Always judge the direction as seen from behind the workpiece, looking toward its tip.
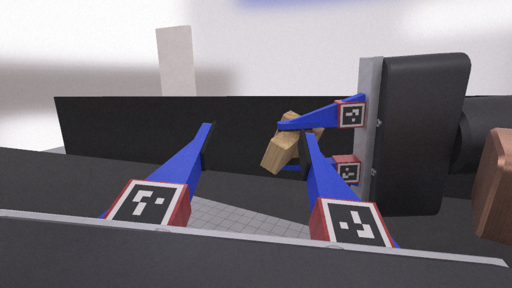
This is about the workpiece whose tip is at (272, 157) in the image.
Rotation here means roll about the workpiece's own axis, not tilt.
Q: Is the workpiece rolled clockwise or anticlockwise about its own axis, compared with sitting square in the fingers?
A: anticlockwise

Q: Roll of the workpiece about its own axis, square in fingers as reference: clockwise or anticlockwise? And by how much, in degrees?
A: anticlockwise, 25°
